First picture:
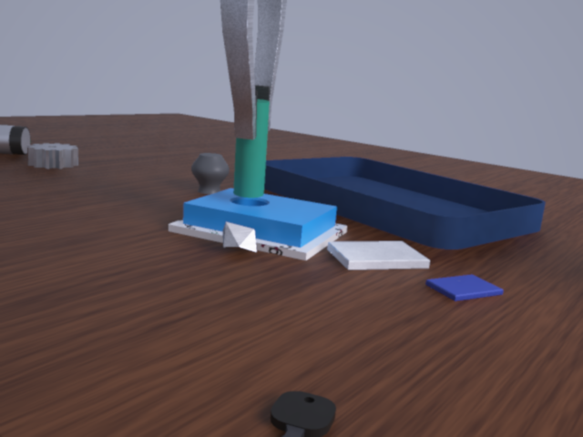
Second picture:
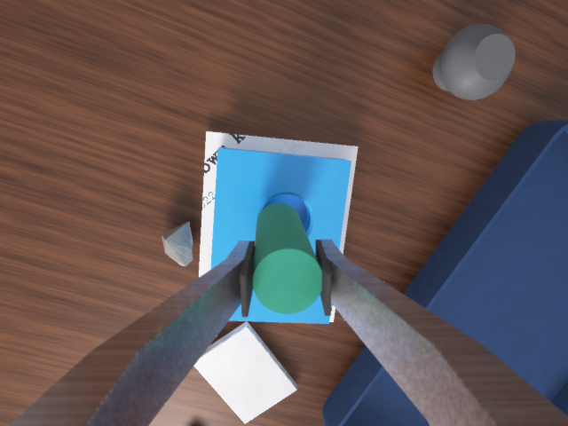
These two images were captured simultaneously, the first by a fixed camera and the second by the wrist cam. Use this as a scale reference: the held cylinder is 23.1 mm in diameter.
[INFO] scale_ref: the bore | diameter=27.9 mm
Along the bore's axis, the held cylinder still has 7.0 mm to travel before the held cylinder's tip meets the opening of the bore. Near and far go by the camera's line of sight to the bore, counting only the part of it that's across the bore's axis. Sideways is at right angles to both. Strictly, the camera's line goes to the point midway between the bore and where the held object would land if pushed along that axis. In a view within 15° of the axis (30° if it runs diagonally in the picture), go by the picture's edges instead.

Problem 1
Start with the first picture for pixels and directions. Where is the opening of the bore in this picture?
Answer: x=249, y=201

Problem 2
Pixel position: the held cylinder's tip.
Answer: x=248, y=193

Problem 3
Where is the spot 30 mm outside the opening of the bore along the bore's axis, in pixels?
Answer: x=252, y=162

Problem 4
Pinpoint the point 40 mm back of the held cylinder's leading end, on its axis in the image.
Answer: x=251, y=141

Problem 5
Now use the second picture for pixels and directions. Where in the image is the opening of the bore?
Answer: x=285, y=220

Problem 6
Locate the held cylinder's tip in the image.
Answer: x=278, y=224

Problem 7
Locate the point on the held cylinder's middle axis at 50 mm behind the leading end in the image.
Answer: x=284, y=259

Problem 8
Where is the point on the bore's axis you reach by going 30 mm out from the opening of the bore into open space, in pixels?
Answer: x=293, y=236

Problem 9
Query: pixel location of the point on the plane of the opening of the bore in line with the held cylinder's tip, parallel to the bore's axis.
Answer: x=277, y=221

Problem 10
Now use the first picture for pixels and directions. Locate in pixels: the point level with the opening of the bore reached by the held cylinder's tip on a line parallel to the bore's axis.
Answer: x=248, y=202

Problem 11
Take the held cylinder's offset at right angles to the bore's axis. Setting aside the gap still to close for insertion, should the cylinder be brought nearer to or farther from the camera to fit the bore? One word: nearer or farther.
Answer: farther

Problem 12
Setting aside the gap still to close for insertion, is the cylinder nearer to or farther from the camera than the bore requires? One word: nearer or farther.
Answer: nearer

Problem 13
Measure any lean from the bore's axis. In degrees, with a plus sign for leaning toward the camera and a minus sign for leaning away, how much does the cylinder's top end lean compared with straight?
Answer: +3°

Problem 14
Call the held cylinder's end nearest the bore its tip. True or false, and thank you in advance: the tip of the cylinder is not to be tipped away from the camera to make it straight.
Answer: True
